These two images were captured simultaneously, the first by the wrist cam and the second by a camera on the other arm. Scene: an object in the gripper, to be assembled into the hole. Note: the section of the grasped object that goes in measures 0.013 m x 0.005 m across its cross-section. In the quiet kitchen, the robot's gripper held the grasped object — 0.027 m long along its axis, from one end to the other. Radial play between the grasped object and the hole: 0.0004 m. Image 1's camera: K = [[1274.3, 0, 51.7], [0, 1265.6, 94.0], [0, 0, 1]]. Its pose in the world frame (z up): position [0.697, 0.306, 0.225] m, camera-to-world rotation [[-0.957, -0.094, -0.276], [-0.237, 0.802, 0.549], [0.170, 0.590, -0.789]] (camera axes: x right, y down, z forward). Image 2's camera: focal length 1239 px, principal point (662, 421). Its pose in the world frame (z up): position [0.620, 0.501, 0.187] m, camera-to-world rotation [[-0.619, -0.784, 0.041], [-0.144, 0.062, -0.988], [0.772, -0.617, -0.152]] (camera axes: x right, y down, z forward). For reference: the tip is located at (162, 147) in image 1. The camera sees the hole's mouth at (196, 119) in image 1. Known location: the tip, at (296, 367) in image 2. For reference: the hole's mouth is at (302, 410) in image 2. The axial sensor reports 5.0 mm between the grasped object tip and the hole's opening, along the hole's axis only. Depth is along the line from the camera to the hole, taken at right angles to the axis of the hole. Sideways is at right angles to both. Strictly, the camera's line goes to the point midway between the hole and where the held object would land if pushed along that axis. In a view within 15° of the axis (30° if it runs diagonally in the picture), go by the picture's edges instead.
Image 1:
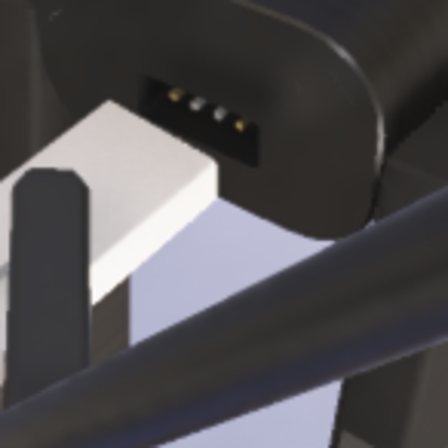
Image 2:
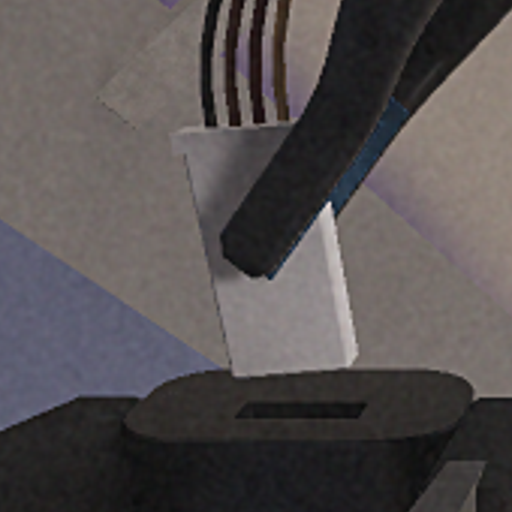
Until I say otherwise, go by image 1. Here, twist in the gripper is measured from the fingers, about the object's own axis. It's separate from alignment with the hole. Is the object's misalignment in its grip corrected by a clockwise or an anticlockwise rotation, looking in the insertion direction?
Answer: Clockwise
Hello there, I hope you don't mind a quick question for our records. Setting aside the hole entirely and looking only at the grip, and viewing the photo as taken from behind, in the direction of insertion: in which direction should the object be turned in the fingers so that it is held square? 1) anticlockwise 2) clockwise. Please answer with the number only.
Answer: 2
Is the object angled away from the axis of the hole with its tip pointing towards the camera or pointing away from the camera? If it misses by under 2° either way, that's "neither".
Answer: Towards
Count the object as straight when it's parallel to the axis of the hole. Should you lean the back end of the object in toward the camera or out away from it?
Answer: toward
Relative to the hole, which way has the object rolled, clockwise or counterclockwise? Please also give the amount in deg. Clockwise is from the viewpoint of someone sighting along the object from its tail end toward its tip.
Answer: 0°
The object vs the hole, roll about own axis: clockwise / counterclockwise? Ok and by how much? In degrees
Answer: 0°
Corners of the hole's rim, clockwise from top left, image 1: (136, 70), (260, 124), (259, 170), (139, 115)
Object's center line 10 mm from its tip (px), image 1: (86, 208)
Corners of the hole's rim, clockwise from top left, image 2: (247, 401), (368, 402), (358, 419), (232, 418)
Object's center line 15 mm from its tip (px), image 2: (269, 234)
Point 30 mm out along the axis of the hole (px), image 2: (277, 138)
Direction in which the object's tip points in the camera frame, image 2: [0.08, 0.93, 0.37]
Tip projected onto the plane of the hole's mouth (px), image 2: (300, 409)
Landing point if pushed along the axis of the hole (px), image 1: (194, 117)
